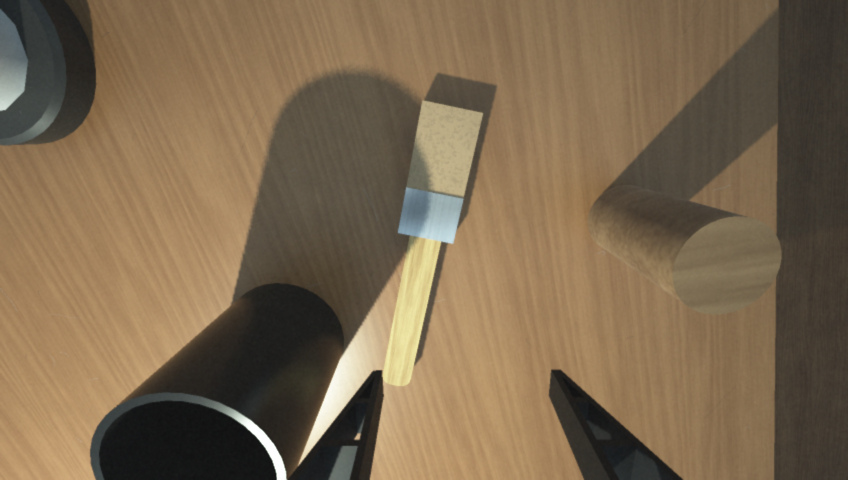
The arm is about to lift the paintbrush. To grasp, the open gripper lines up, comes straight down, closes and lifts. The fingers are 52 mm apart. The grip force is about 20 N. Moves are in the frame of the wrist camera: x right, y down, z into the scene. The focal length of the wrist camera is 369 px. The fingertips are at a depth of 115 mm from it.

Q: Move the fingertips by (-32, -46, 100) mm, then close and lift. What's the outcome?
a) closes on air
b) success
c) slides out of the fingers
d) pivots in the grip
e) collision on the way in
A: e
